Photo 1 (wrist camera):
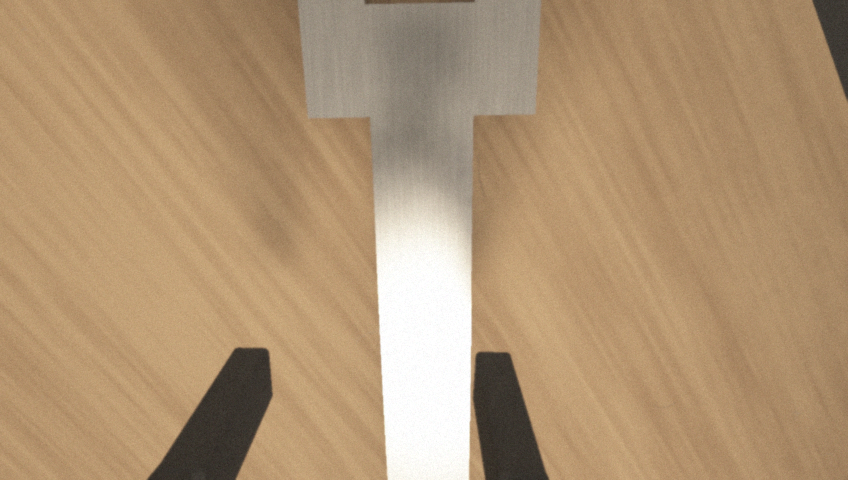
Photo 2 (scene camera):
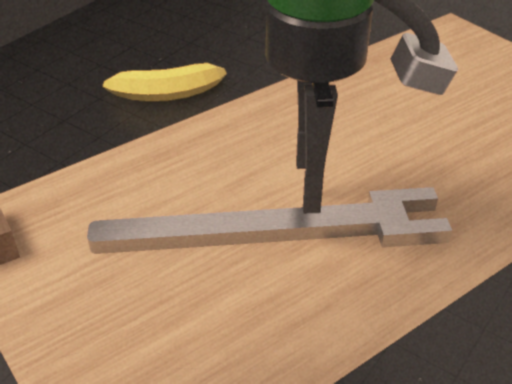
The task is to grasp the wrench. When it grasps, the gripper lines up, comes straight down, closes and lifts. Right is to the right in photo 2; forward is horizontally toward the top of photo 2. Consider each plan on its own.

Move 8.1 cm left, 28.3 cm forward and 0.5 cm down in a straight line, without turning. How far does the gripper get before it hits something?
All the way

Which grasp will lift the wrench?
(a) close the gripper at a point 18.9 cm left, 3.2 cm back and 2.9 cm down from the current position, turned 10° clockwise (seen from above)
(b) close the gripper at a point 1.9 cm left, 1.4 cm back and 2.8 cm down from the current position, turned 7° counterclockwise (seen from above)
(b)

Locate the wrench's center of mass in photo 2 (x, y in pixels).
[284, 224]

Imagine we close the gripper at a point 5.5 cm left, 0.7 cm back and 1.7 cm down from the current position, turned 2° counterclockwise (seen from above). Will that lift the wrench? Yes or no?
No

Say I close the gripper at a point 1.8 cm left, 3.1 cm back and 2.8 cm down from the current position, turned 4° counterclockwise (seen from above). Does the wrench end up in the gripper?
No.

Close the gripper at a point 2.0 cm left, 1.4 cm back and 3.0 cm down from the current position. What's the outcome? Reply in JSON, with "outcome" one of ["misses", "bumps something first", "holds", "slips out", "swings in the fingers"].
{"outcome": "holds"}

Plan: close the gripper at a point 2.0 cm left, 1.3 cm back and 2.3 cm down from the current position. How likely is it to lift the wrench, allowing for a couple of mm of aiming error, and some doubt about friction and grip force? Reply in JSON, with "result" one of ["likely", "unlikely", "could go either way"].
{"result": "could go either way"}

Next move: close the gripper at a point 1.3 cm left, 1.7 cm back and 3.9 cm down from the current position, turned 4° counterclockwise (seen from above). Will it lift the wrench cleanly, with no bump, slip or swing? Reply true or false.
false

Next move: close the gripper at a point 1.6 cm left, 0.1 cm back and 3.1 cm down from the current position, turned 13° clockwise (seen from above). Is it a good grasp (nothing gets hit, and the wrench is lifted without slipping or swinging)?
No

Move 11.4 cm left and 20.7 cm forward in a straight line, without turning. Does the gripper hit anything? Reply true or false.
false
